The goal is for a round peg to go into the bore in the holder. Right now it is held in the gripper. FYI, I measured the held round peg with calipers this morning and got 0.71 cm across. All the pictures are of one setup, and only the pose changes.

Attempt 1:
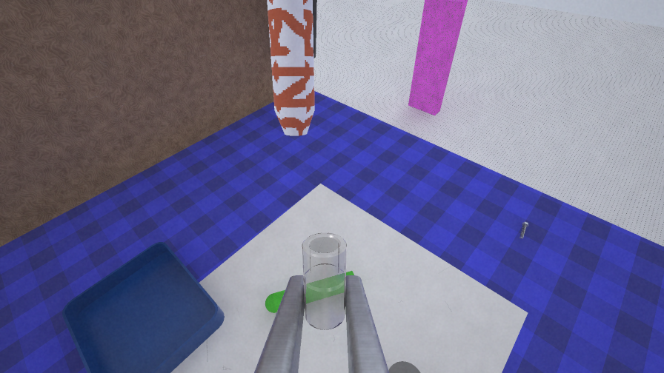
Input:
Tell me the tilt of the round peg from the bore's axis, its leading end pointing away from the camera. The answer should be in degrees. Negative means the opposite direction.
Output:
0.1
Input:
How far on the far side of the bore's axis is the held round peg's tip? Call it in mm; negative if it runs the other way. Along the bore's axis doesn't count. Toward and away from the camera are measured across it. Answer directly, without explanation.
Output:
-9.5
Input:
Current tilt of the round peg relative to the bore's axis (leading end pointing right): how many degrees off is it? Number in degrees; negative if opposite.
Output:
-0.1

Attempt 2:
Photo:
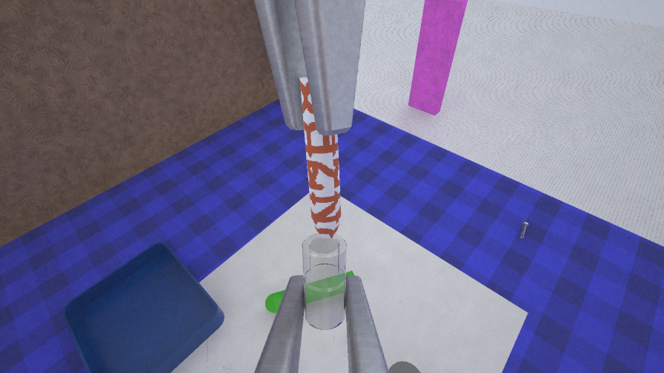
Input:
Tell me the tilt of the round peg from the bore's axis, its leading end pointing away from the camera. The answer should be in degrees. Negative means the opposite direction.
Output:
-1.2
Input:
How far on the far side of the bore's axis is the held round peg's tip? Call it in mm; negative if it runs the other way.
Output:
-1.1
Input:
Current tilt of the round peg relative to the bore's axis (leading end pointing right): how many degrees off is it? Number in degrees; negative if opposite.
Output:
2.9

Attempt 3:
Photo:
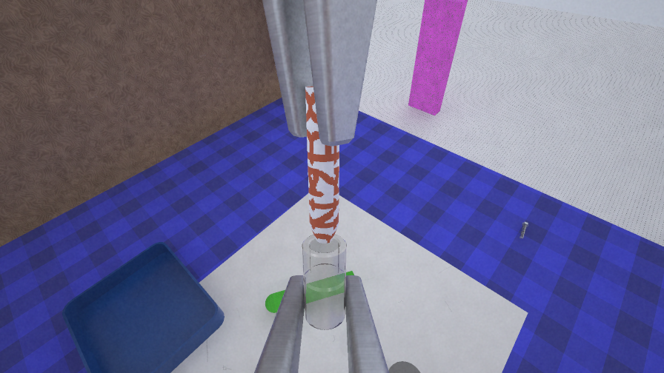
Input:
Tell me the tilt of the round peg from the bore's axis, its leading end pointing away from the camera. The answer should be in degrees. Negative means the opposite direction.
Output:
0.0
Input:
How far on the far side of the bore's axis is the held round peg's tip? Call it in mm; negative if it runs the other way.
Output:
0.0
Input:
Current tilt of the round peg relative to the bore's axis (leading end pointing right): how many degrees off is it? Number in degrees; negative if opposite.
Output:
0.0

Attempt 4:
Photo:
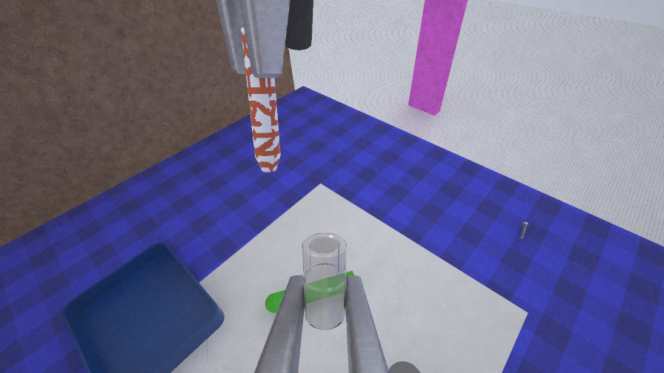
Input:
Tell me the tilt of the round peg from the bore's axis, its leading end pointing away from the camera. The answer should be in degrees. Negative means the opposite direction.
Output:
-0.8
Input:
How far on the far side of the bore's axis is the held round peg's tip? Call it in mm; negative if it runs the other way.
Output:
19.0
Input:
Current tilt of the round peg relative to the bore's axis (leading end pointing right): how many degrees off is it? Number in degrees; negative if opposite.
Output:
0.8

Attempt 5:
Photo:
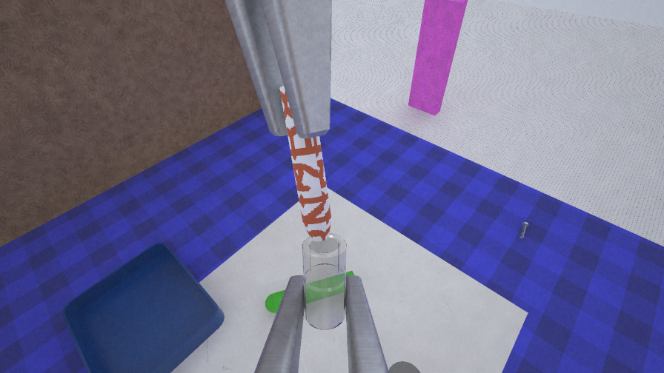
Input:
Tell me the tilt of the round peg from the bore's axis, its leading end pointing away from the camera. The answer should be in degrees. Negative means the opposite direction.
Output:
-9.3
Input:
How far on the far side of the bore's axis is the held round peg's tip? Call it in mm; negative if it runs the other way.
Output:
-0.7
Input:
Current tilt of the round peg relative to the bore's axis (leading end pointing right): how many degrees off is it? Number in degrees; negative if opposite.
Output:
7.7

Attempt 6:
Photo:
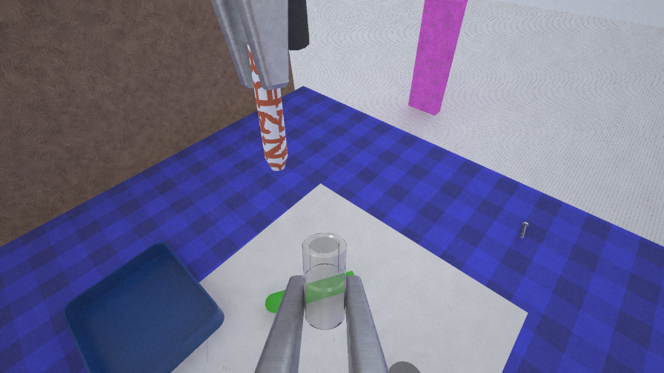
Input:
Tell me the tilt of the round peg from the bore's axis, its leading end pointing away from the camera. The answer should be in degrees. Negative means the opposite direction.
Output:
10.6
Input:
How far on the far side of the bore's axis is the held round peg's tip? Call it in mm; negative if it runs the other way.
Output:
28.4
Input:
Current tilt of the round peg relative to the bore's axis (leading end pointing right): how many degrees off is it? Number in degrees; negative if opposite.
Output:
2.5

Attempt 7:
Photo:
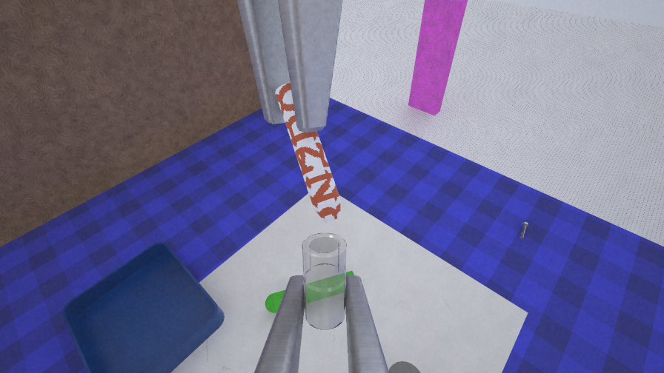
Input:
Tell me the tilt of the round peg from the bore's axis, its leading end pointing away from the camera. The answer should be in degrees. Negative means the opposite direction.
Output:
-28.1
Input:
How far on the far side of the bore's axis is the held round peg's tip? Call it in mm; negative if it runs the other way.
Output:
1.7
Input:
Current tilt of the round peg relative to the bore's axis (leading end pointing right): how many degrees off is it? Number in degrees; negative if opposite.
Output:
18.5
